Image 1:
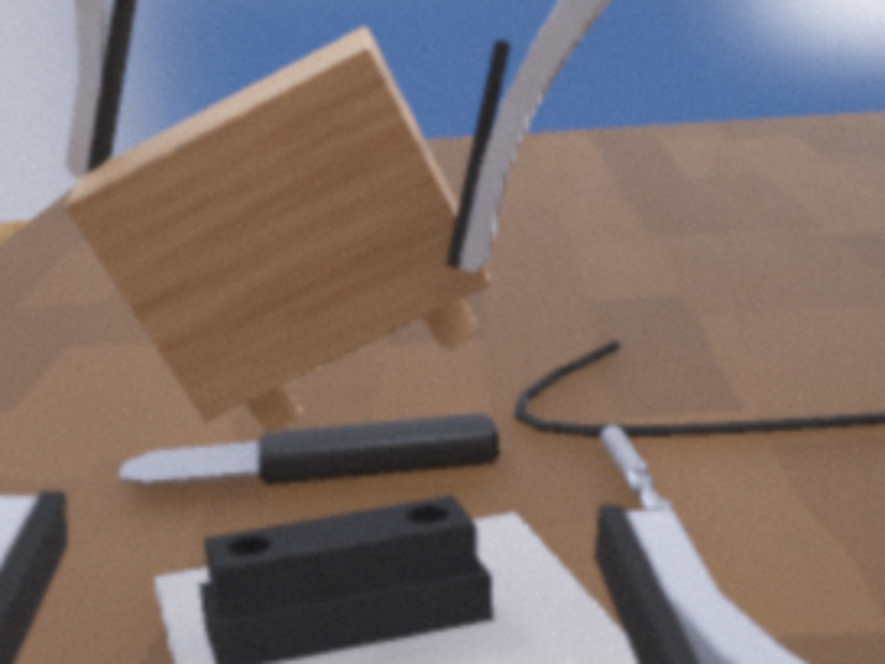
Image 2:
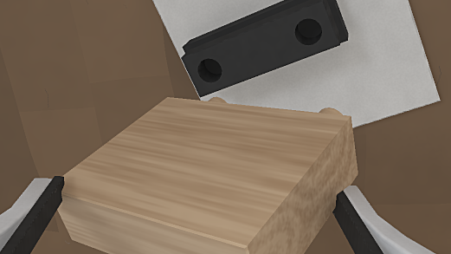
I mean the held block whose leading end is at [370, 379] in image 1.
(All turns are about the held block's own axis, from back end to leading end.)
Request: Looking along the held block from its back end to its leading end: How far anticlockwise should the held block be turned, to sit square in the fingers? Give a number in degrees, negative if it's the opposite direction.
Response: -19
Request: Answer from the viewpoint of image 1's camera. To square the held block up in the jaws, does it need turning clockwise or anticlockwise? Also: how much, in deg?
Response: 19° clockwise
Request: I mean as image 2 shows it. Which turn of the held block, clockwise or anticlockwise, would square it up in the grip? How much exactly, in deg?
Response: 19° clockwise
